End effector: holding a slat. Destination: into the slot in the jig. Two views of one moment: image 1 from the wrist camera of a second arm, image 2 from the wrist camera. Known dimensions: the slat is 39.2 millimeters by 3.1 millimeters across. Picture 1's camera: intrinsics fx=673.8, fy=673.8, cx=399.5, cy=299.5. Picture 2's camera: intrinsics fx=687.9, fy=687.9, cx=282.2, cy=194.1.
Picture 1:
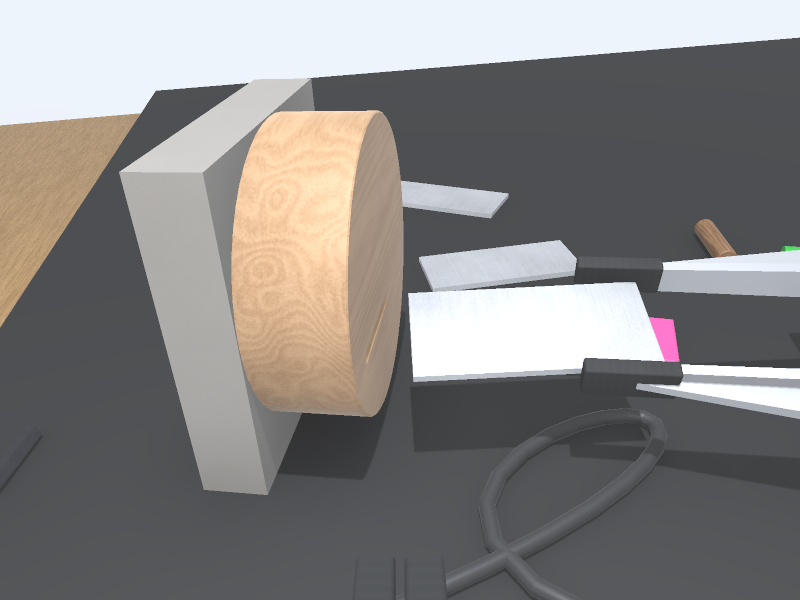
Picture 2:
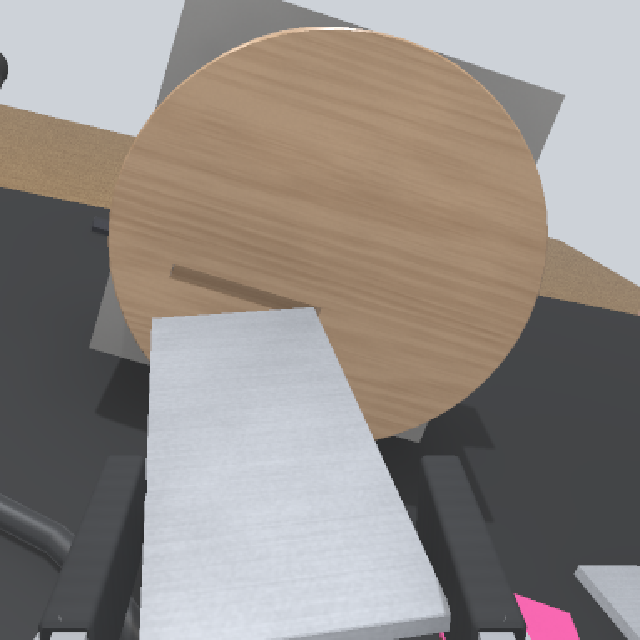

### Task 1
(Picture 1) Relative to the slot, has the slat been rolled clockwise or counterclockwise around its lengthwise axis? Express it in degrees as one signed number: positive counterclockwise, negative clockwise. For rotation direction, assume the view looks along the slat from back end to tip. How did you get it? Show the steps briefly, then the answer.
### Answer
Across its tip, its midline runs from (408, 295) to (413, 379)
Matched to the slot, that would run from (408, 307) to (412, 366)
So it's rolled about 18° counterclockwise
Answer: +18
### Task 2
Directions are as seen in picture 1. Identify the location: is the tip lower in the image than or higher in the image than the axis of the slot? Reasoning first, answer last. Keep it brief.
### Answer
Tip at (410, 335), slot at (376, 327)
Gap along the axis ≈ 12.8 mm
Pushed straight in, it lands at (376, 333)
Its miss has a component of 6.6 px toward the bottom of the picture
Scale that way ≈ 2.71 px/mm
Offset = 6.6 / 2.71 = 2.4 mm
Answer: Lower
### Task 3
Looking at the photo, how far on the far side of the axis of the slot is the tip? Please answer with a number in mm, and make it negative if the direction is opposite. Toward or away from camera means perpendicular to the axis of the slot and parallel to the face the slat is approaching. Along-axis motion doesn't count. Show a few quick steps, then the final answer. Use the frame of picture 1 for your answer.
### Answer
Picture 1: tip at (410, 335), slot at (376, 327)
Picture 2: tip at (234, 318), slot at (245, 293)
Let g be the gap along the axis, d the offset away from picture 1's camera, and s the offset downward in picture 1
s ≈ 2.4 mm
In picture 1 it looks 12.5 mm out along the axis: 0.98 g + 0.18 d = 12.5
In picture 2 it looks -2.0 mm across the axis (right is positive): 0.73 d - 0.68 s = -2.0
Solving: g = 12.8 mm, d = -0.5 mm
Answer: -0.5
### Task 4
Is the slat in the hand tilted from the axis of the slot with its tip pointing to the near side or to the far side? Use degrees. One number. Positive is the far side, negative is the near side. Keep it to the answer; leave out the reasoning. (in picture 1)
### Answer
-8
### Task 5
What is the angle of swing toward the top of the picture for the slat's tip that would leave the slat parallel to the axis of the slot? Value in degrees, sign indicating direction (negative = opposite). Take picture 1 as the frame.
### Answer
+5
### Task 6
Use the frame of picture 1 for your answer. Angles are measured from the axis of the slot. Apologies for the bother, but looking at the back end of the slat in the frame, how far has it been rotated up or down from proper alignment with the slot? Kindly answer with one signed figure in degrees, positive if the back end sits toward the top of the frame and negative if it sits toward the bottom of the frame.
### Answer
+5°
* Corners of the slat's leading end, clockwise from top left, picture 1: (407, 293), (412, 376), (413, 381), (408, 298)
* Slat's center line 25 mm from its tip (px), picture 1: (478, 331)
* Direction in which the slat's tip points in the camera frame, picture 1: [-1.00, 0.05, 0.00]
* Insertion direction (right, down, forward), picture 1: [-0.99, -0.03, 0.15]
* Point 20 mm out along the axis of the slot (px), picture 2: (241, 326)
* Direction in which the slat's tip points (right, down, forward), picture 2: [-0.16, -0.29, 0.94]
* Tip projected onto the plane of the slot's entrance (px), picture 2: (237, 297)
